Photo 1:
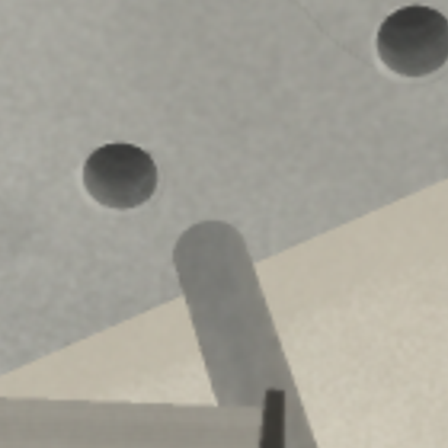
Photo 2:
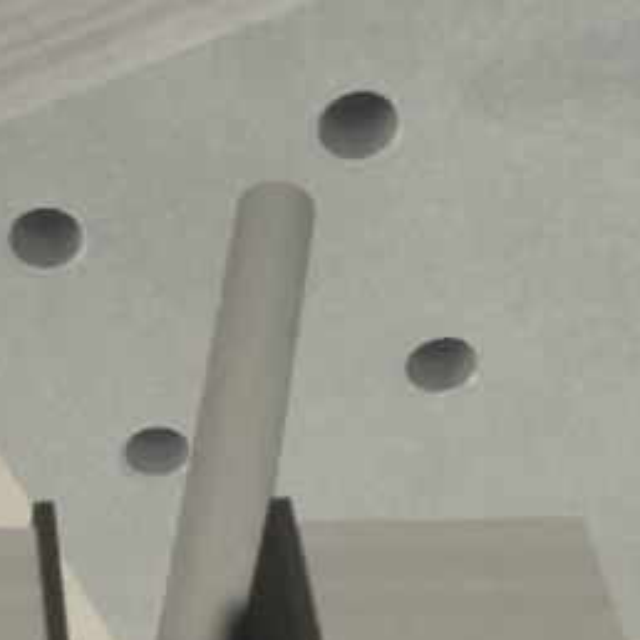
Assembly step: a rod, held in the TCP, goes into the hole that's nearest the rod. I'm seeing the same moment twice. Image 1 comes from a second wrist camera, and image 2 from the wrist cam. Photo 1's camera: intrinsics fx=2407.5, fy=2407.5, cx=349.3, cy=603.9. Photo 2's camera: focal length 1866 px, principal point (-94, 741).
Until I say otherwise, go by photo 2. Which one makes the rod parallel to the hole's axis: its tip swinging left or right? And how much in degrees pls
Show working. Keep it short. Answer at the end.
Tip at (275, 213)
30 mm back along its center line: (213, 587)
If it were straight, that would be at (311, 596)
The difference has a component of 95.5 px left
At about 20.84 px/mm, that's 95.5 / 20.84 = 4.6 mm
Its back end leans asin(4.6 / 30) = 9° that way, so its tip points right
=> left, 9°

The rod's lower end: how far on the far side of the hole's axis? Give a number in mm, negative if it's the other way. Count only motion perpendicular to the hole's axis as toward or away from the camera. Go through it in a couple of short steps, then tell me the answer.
Photo 2: tip at (275, 213), hole at (358, 130)
Photo 1: tip at (209, 253), hole at (120, 179)
Let g be the gap along the axis, d the offset away from photo 2's camera, and s the offset to the right in photo 2
s ≈ -5.4 mm
In photo 2 it looks 3.6 mm out along the axis: 0.58 g + 0.82 d + 0.03 s = 3.6
In photo 1 it looks 4.1 mm out along the axis: 0.49 g - 0.82 d + 0.29 s = 4.1
Solving: g = 8.8 mm, d = -1.6 mm
=> -1.6

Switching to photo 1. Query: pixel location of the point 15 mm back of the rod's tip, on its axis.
(254, 388)

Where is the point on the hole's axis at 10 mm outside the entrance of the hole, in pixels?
(117, 261)

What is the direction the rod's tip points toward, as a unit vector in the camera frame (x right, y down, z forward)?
[-0.21, -0.62, 0.75]

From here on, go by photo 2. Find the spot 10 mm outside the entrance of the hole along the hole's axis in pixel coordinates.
(373, 232)

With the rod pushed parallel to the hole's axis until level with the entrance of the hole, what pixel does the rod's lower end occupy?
(266, 124)

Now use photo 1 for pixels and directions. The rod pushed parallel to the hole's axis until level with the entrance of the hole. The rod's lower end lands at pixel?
(208, 181)
